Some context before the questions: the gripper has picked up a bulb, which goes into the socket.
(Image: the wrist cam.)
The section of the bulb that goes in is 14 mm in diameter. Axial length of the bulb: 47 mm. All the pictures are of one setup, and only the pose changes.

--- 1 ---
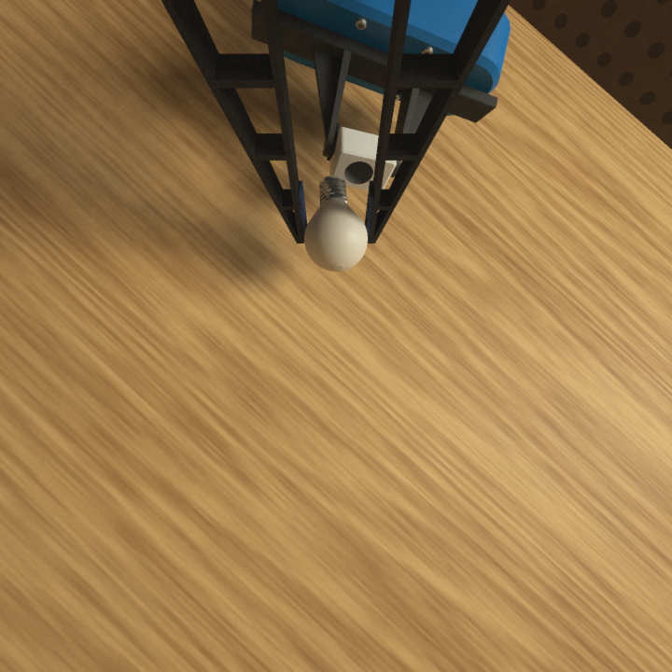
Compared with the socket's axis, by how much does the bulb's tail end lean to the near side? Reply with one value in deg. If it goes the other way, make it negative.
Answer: -5
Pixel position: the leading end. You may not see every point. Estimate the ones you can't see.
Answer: [332, 184]
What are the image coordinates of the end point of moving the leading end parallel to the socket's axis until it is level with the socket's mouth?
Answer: [332, 173]

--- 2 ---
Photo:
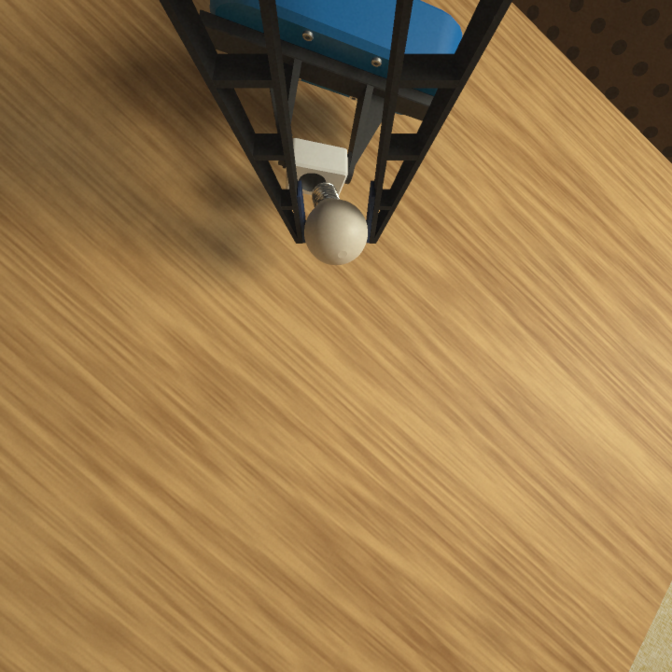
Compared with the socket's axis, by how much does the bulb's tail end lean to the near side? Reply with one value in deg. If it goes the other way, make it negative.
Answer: 19
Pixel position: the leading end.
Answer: [324, 193]
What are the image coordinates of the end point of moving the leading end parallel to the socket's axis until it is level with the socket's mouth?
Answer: [324, 183]
